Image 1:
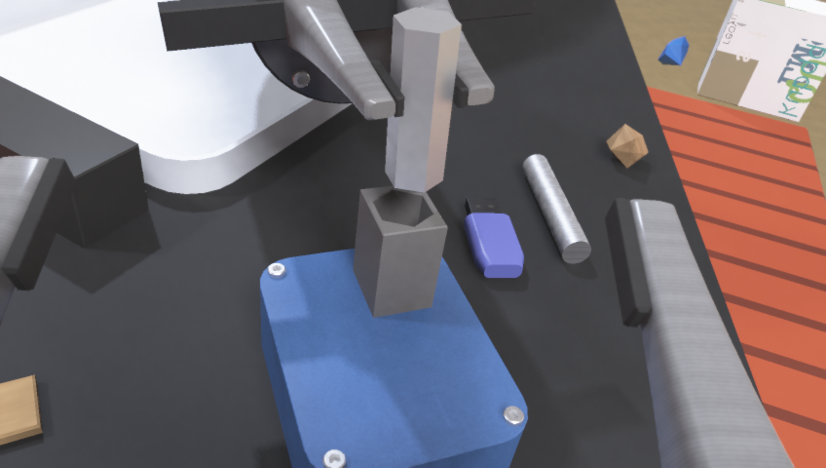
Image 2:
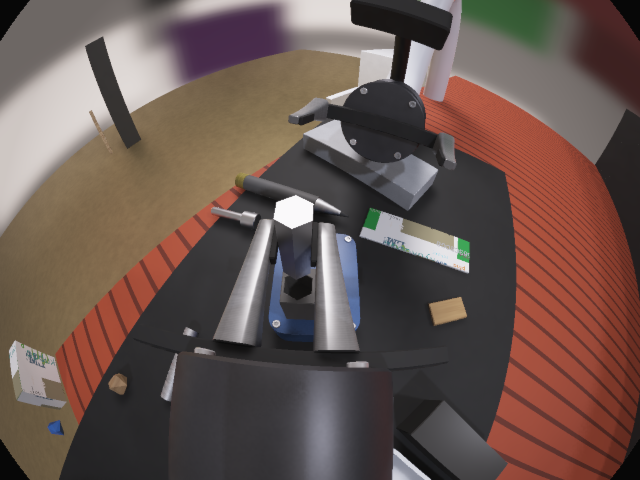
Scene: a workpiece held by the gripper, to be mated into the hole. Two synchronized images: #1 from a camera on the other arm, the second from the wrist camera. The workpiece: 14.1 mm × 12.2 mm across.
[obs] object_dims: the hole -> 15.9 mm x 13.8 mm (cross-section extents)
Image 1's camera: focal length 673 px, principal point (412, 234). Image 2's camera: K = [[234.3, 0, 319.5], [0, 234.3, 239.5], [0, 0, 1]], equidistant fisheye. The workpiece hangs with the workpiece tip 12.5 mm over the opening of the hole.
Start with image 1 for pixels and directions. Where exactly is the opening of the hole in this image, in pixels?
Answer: (403, 206)

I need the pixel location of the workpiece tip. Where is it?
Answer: (413, 175)

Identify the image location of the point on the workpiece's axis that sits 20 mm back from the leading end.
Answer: (420, 100)

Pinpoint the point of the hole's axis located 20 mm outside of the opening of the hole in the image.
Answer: (412, 139)

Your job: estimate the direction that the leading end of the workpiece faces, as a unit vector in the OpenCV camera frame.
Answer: [-0.07, 0.78, 0.63]

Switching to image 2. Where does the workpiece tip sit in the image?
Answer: (297, 265)

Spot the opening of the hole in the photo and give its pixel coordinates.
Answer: (298, 285)

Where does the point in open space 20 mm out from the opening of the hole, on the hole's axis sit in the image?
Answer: (294, 266)

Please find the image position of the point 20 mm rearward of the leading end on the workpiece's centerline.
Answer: (295, 242)

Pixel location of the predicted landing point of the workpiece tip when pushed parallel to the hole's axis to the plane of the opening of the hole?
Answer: (299, 277)

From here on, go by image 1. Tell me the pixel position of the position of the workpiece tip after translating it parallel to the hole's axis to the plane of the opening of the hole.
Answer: (407, 217)

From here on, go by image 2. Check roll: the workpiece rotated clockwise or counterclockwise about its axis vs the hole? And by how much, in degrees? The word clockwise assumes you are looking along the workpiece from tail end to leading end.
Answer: 0 deg

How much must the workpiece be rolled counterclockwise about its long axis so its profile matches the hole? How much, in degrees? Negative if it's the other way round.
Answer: 0

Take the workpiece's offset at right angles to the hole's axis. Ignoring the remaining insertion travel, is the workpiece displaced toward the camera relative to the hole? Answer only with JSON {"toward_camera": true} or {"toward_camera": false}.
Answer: {"toward_camera": false}

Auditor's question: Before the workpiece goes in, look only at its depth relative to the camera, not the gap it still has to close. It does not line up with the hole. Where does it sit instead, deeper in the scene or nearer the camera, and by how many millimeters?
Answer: Deeper in the scene, 4 mm

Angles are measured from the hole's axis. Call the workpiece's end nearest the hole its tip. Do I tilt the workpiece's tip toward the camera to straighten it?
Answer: Yes.

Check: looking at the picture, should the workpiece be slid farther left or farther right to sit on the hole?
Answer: Farther left

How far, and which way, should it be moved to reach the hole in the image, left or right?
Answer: 1 mm left

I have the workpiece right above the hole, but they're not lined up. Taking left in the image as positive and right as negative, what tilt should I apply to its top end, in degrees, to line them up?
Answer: 2°

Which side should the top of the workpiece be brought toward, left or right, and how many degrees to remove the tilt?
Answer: Left, 2°
